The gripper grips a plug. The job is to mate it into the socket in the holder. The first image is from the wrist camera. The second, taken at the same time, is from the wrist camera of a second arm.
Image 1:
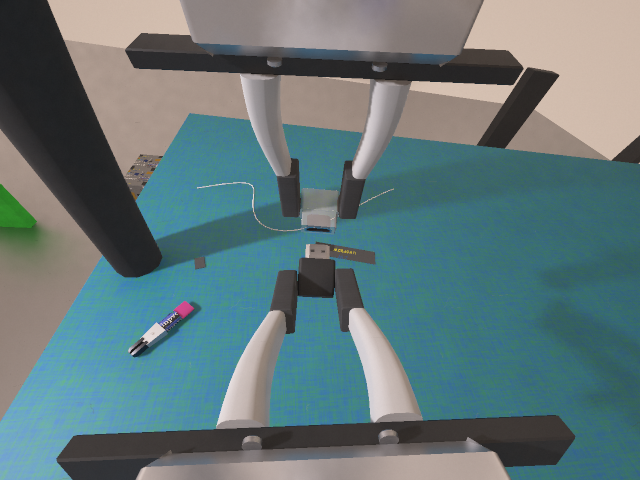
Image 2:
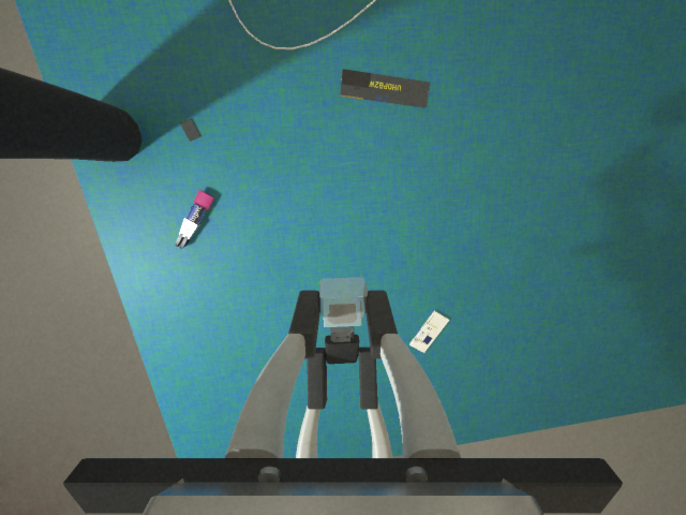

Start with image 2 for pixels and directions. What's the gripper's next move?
It's lined up and straight, so guide it straight in.
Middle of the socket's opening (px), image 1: (318, 229)
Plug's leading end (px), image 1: (317, 245)
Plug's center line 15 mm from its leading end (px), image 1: (316, 270)
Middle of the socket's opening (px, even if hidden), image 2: (342, 318)
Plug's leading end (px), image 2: (342, 329)
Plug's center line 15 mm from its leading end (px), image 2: (342, 345)
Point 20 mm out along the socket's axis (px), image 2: (341, 340)
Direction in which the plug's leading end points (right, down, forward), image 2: [0.01, -0.80, -0.60]
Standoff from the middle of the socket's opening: 10.0 mm
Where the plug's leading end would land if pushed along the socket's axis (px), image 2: (342, 318)
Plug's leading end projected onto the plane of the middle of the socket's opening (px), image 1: (318, 229)
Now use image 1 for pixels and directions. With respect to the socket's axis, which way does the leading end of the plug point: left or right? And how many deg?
0 deg
